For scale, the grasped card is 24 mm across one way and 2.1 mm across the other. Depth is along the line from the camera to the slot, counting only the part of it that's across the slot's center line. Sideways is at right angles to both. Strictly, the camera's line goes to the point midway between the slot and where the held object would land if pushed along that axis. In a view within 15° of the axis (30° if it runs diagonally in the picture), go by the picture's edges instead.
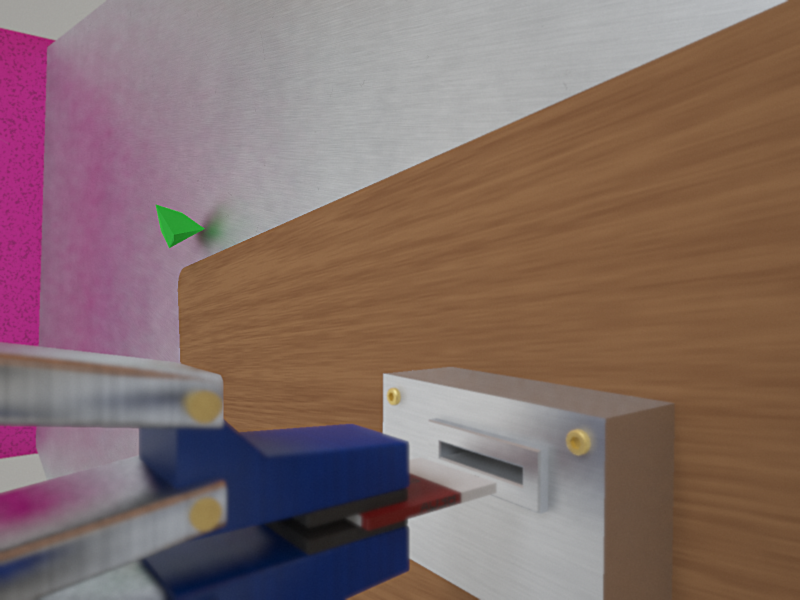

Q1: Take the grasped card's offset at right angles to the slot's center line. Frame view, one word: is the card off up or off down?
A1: down
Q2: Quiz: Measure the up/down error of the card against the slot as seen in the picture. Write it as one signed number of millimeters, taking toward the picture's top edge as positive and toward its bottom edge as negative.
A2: -1.3 mm
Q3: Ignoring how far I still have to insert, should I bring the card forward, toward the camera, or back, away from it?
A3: I should bring it forward.
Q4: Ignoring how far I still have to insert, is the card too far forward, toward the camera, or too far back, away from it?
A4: It's too far back.
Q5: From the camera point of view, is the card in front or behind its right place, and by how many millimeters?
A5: Behind, 1.1 mm
